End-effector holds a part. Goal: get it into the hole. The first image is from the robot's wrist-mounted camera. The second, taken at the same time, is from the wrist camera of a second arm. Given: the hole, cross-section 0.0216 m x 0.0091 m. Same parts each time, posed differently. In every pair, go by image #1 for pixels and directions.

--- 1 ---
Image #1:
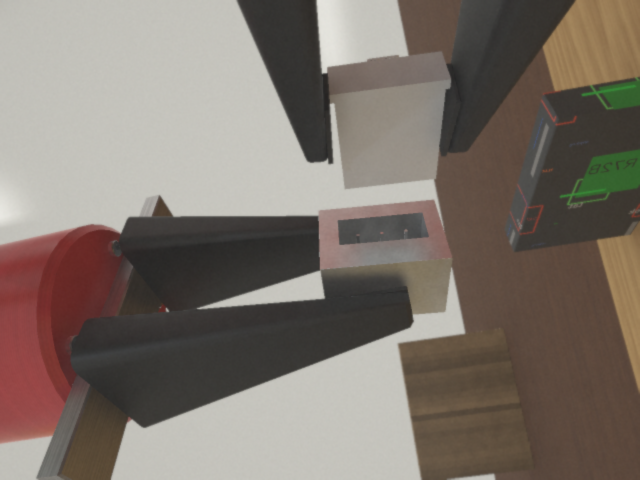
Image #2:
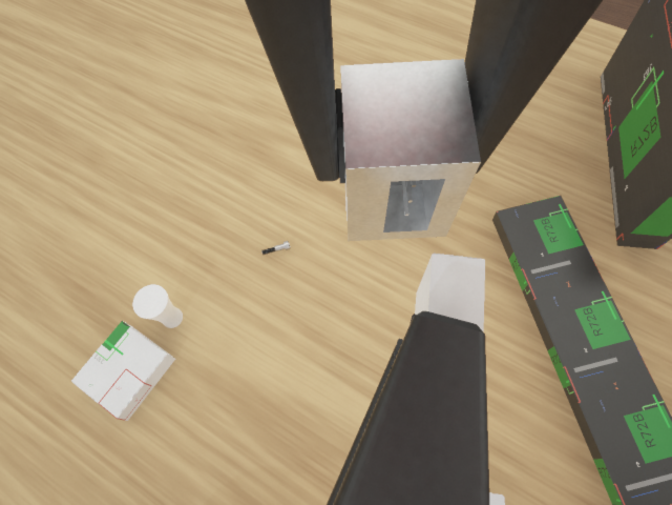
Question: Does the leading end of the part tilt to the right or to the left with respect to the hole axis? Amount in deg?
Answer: 0°

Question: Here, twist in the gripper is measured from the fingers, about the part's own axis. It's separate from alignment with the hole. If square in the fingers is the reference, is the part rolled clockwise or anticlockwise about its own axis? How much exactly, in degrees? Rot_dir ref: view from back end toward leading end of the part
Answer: Anticlockwise, 1°
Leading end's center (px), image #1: (387, 171)
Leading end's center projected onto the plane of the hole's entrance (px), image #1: (387, 212)
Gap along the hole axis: 12.9 mm

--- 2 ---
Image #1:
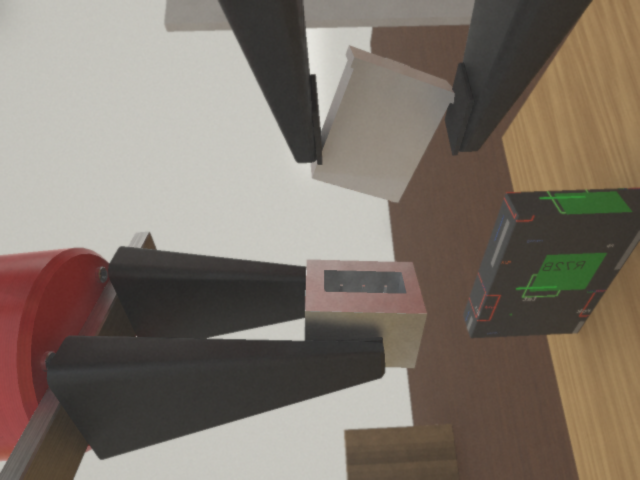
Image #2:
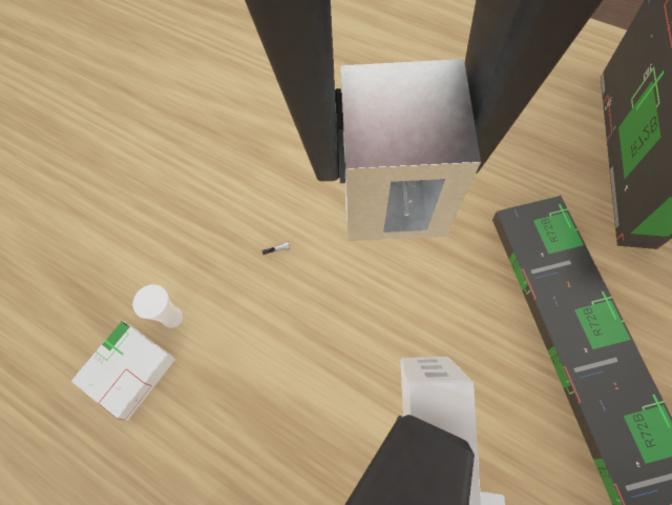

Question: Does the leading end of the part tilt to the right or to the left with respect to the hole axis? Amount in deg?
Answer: Left, 17°

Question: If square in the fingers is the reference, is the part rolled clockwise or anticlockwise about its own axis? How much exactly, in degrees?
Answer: Anticlockwise, 3°
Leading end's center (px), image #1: (353, 182)
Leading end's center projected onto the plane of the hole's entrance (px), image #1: (344, 281)
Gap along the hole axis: 29.8 mm

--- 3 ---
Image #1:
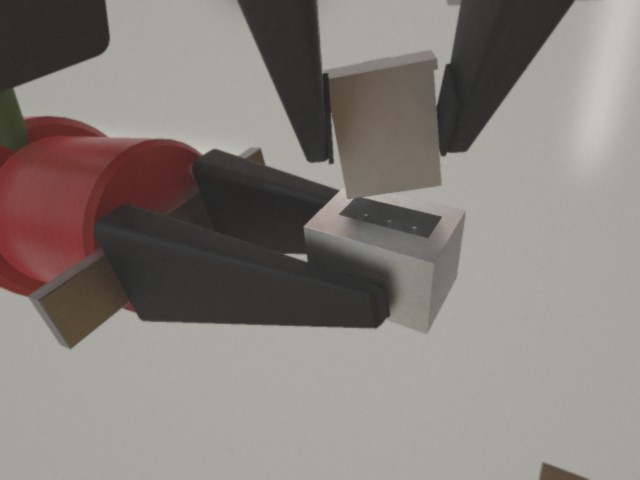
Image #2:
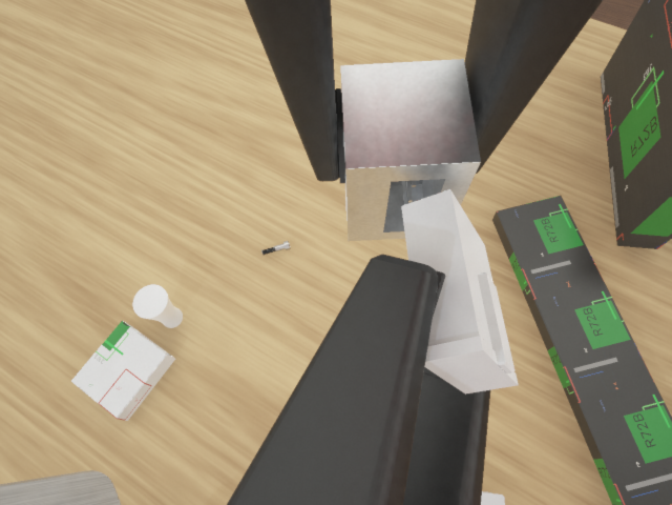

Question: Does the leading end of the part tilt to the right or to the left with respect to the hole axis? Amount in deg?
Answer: Right, 8°

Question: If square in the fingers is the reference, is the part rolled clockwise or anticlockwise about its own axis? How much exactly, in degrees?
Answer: Clockwise, 4°
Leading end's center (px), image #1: (392, 185)
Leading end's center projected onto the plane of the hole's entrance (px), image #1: (392, 201)
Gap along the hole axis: 4.6 mm

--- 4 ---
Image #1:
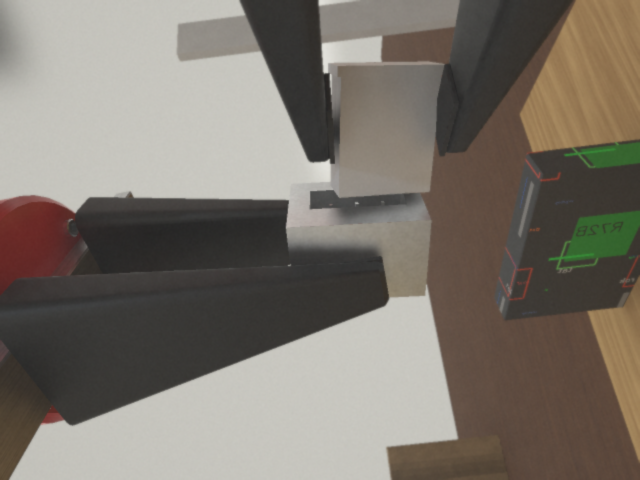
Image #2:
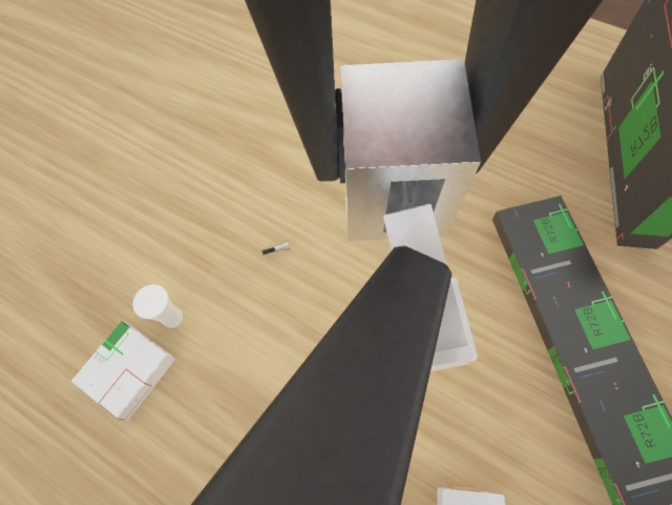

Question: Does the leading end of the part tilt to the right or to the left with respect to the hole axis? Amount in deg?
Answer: Left, 3°

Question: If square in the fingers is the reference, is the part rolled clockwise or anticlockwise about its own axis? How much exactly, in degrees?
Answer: Anticlockwise, 12°
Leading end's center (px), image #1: (379, 189)
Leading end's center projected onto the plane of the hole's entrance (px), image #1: (378, 195)
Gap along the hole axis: 1.5 mm

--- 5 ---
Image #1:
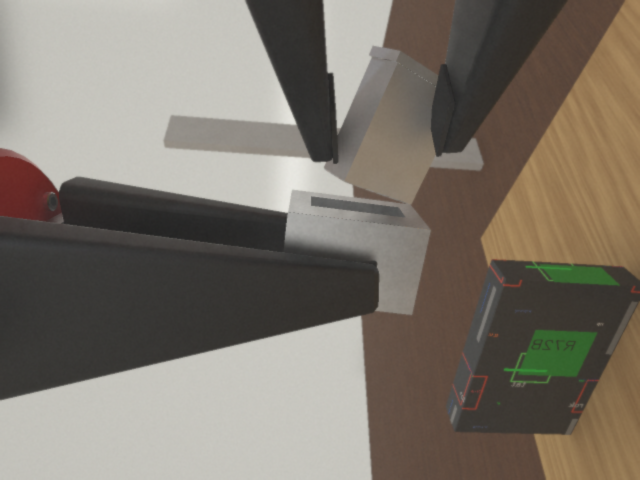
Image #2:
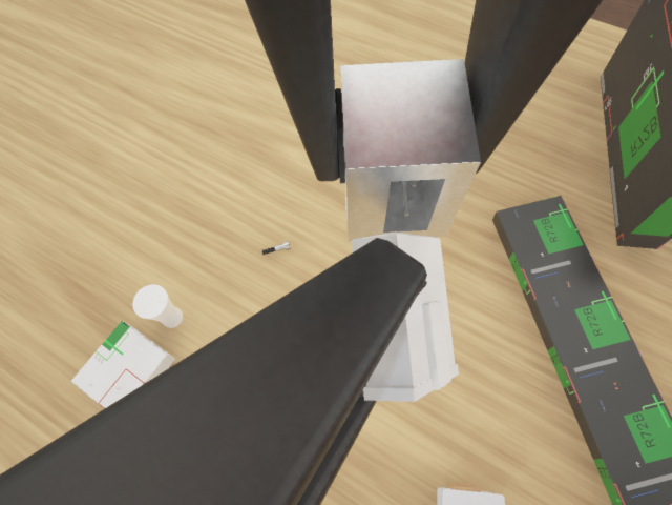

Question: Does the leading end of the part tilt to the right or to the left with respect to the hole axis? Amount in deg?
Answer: Left, 15°

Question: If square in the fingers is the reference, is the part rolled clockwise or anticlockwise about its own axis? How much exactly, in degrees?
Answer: Anticlockwise, 34°
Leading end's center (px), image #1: (368, 187)
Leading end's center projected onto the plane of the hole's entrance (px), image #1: (364, 210)
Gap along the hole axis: 5.3 mm

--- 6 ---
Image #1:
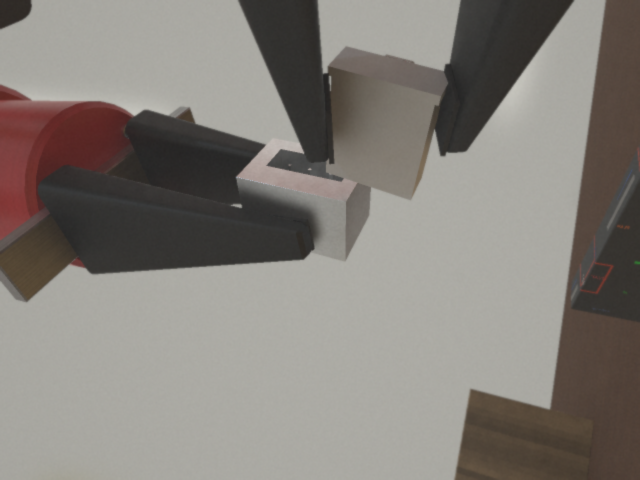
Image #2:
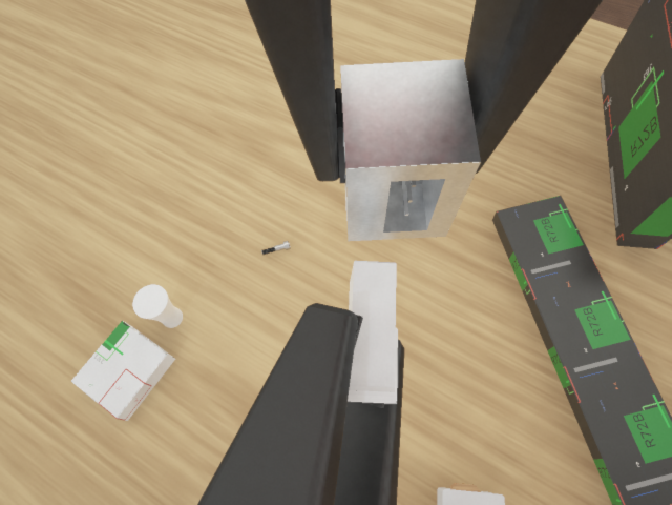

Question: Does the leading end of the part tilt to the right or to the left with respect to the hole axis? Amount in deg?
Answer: Left, 4°

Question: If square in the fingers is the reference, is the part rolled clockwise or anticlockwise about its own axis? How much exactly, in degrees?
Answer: Clockwise, 26°
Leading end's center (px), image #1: (373, 176)
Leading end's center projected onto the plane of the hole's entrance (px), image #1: (372, 195)
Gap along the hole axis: 5.6 mm
